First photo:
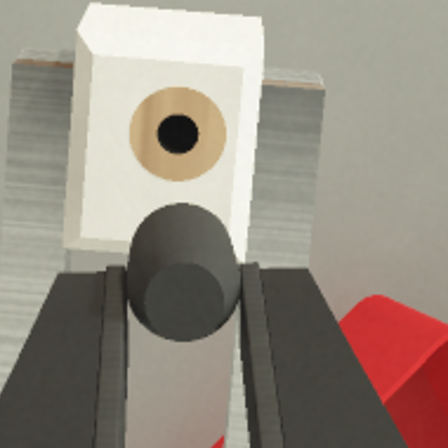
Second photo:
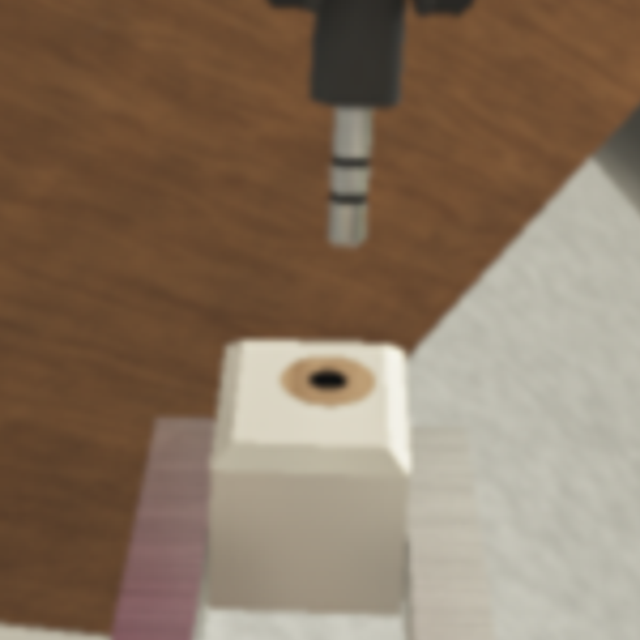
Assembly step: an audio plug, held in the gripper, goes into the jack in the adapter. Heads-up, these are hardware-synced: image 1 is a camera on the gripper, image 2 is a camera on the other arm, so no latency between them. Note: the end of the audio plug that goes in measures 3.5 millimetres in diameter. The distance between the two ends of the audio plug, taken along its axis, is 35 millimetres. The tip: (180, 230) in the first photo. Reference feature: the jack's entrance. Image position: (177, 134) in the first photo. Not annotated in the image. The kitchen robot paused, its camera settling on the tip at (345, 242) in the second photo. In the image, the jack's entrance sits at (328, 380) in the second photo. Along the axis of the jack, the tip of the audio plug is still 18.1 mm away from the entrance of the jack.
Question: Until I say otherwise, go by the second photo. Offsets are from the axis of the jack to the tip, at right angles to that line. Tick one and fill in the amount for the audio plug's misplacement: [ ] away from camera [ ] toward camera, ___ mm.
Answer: Toward camera, 4.3 mm
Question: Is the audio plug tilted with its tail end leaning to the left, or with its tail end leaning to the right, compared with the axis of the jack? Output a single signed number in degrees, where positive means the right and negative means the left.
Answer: 1
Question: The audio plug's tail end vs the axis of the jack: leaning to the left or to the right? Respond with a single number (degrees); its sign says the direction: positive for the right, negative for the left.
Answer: 1
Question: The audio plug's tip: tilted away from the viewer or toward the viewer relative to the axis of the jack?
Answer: Toward
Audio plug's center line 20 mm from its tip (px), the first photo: (182, 266)
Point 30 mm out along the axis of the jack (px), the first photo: (167, 222)
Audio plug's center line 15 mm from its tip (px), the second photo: (355, 88)
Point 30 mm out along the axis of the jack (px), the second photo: (338, 109)
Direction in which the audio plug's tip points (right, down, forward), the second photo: [-0.06, 0.97, 0.24]
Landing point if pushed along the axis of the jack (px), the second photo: (338, 403)
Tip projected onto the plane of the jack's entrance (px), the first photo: (185, 176)
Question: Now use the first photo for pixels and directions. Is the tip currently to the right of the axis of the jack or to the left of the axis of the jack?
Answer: Right
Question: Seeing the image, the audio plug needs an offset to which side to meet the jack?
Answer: The left
